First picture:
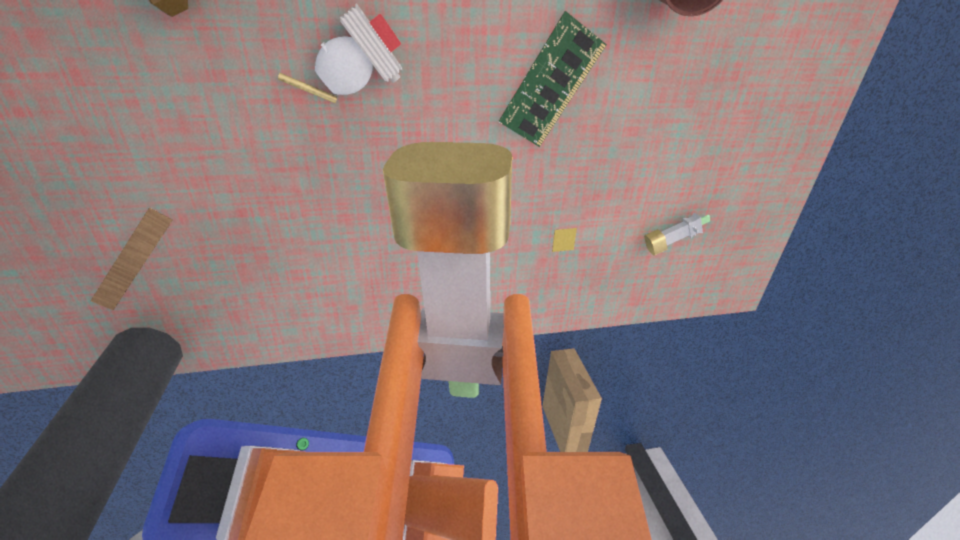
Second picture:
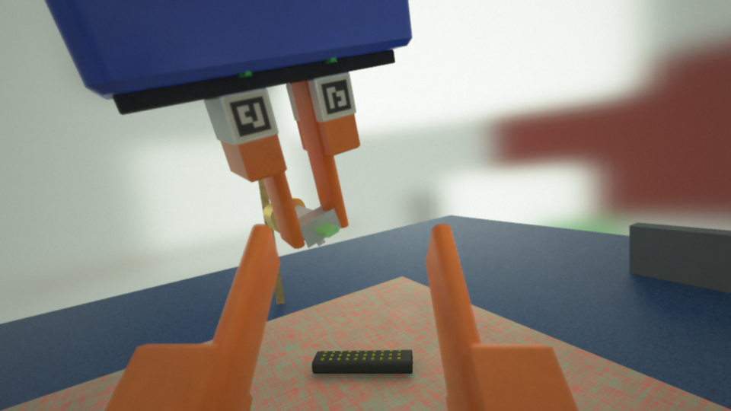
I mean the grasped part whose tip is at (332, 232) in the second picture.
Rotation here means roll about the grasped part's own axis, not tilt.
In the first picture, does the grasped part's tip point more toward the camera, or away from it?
away

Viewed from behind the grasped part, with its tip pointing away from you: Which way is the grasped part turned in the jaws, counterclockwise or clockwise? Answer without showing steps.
clockwise

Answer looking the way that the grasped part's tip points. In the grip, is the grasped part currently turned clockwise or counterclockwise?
clockwise
